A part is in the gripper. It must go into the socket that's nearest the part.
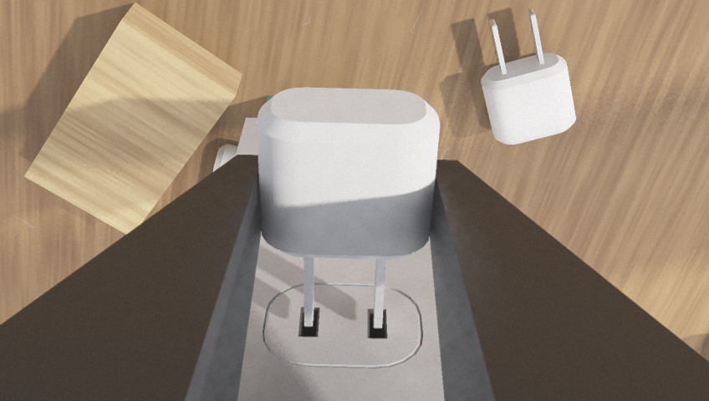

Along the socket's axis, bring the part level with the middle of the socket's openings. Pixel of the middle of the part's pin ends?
[343, 322]
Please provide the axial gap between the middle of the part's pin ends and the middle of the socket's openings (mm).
1.4 mm
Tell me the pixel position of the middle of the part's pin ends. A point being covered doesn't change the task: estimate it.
[343, 317]
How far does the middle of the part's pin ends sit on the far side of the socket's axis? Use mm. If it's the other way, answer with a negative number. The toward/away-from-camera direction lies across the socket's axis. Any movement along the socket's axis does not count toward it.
-0.1
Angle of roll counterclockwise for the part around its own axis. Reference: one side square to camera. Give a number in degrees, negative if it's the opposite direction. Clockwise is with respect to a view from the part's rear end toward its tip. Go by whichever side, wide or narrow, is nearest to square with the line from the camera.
0
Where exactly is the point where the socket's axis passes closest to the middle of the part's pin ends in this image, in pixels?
[343, 316]
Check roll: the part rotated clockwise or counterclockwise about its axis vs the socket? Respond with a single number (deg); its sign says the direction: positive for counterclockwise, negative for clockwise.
0
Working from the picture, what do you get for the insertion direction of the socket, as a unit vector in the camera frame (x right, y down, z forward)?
[-0.03, 0.85, 0.53]
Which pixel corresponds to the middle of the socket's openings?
[343, 322]
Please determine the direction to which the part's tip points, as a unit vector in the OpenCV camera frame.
[-0.03, 0.85, 0.53]
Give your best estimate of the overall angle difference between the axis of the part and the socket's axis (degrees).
0°
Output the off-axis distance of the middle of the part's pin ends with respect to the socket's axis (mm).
0.1 mm
